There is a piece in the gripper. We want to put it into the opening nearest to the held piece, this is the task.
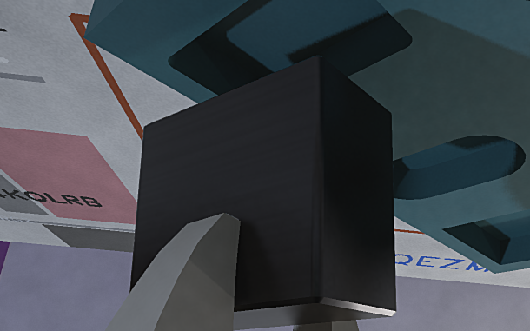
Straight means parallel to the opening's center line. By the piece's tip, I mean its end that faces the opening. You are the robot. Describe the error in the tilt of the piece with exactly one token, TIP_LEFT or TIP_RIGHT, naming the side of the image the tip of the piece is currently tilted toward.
TIP_LEFT
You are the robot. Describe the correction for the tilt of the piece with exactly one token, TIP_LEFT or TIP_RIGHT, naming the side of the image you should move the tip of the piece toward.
TIP_RIGHT
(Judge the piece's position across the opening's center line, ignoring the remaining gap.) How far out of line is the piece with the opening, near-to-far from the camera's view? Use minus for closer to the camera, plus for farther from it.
+3.1 mm
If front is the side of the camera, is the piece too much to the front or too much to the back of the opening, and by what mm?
Too much to the back, 3.1 mm.
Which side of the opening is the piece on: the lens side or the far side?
the far side
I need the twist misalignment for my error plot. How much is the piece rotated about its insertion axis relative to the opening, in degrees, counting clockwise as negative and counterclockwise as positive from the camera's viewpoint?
-7.5°
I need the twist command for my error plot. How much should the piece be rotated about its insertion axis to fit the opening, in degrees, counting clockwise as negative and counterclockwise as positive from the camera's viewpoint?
7.5°
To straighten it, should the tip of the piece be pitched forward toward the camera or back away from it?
The tip should be pitched back away from the camera.
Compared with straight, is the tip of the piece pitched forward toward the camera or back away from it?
The tip is pitched forward toward the camera.
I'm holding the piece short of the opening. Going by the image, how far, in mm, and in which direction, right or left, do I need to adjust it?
1.7 mm, right
